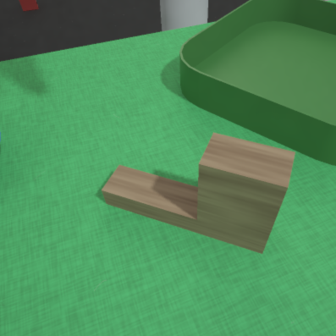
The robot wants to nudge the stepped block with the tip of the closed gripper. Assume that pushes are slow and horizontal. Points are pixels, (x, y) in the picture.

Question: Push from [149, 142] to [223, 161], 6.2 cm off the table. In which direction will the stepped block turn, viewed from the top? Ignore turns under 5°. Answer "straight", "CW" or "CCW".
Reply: straight
